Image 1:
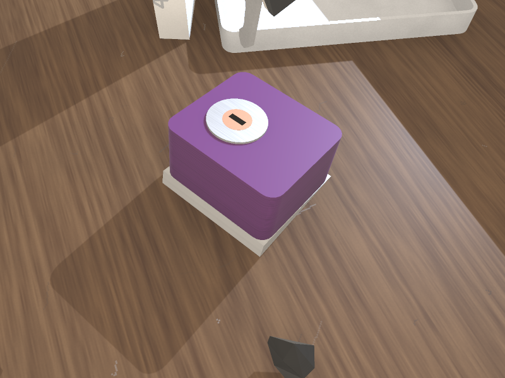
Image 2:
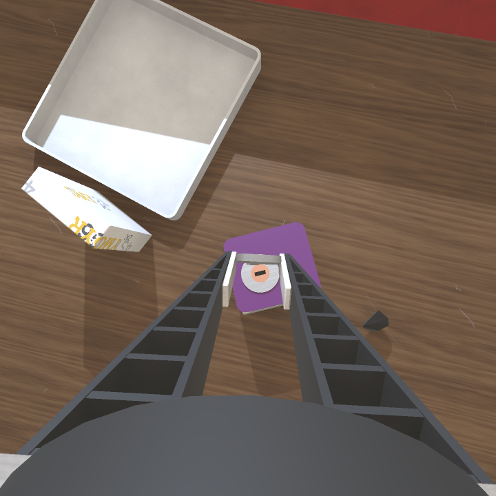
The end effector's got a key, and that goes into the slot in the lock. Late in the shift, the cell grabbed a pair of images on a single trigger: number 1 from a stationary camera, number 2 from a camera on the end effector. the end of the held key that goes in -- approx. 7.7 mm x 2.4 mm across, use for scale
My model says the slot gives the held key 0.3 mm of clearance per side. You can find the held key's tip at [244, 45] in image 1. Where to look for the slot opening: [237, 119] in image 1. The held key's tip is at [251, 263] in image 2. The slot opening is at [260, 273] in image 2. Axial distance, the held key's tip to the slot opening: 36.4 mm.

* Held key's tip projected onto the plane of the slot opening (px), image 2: [255, 269]
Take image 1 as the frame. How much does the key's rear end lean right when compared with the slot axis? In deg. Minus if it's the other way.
2
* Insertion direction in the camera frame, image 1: [-0.11, 0.61, 0.78]
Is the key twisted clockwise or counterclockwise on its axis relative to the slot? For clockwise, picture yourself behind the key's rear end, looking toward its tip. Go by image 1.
Clockwise
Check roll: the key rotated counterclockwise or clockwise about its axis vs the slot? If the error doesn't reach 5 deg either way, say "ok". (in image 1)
Clockwise
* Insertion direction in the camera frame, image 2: [0.09, 0.18, 0.98]
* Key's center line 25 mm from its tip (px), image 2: [255, 261]
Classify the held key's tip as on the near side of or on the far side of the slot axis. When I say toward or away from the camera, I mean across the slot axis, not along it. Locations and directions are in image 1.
Far side
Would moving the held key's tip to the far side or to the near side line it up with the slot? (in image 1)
Near side
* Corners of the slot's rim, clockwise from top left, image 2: [254, 272], [265, 269], [266, 273], [255, 276]
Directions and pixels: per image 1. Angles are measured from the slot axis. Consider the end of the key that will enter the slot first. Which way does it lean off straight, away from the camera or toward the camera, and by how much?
Away from the camera, 11°
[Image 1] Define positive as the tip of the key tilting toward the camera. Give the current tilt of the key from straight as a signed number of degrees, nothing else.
-11
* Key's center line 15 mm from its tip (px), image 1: [250, 15]
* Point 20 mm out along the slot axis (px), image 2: [258, 270]
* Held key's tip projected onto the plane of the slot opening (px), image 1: [236, 112]
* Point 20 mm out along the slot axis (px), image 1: [241, 84]
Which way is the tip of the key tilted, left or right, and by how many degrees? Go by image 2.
Left, 10 degrees
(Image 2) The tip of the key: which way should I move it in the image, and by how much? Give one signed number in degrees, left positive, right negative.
-10°
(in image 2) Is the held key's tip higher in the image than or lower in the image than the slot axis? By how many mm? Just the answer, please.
2 mm higher
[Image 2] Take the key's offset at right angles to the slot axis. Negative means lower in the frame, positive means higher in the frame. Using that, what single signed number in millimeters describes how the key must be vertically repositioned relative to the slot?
-2 mm
